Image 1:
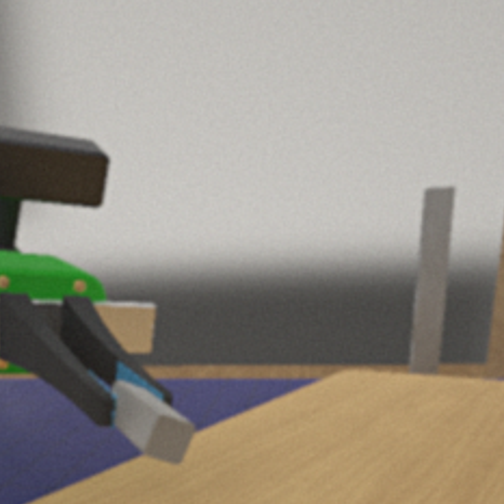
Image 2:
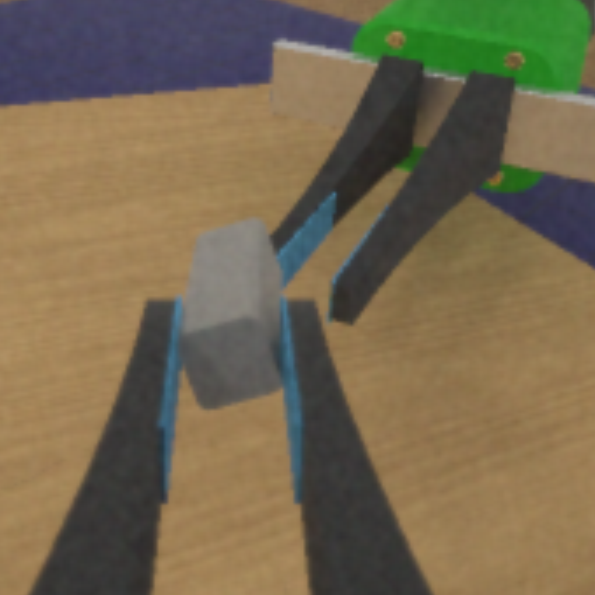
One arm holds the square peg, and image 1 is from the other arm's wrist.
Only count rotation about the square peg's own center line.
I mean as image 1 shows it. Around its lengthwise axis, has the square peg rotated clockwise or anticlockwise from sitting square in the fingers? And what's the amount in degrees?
Clockwise, 19°
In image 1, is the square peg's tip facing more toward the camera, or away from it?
Toward
